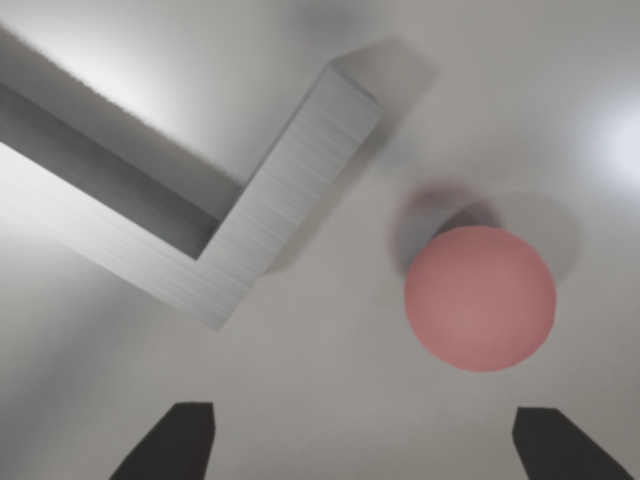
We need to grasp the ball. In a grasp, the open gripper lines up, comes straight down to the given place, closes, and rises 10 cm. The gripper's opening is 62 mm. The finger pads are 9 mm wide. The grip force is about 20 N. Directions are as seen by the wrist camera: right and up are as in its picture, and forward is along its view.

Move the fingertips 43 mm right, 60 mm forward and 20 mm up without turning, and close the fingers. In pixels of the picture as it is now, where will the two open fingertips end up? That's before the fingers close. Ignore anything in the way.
(382, 289) and (569, 291)

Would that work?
Yes.
